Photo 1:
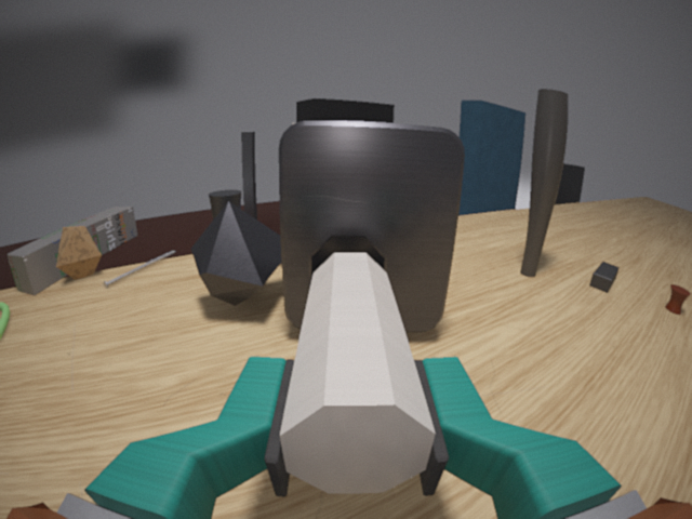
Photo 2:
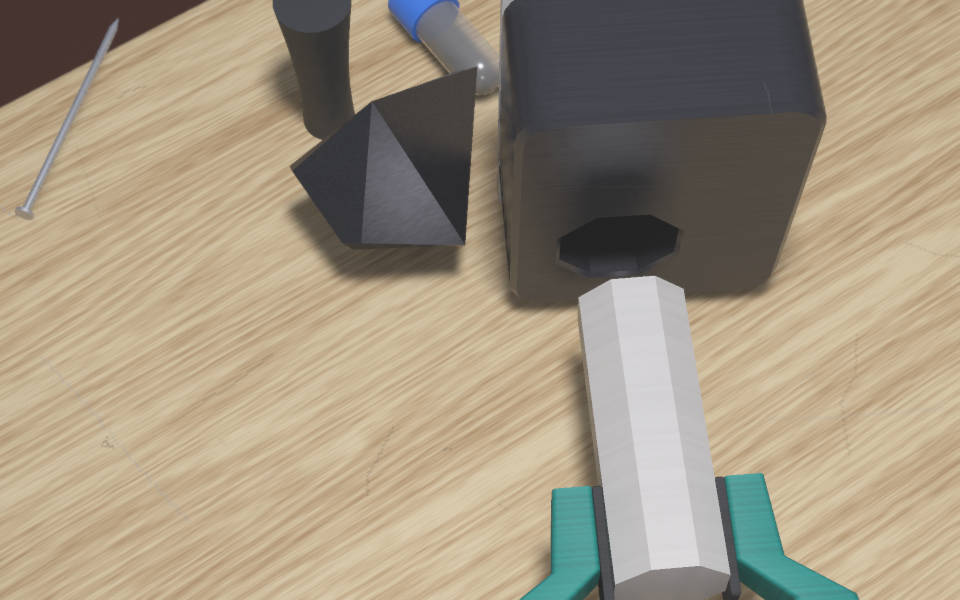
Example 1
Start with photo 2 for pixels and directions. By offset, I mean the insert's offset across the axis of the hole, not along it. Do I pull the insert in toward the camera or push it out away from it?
Push it out away from the camera, 1.9 mm.
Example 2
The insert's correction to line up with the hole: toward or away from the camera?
Away
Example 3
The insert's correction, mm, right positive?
-0.9 mm
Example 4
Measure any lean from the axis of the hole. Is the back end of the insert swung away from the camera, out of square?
No
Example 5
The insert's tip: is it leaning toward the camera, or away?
away
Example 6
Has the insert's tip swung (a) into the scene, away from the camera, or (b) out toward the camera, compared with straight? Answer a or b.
a
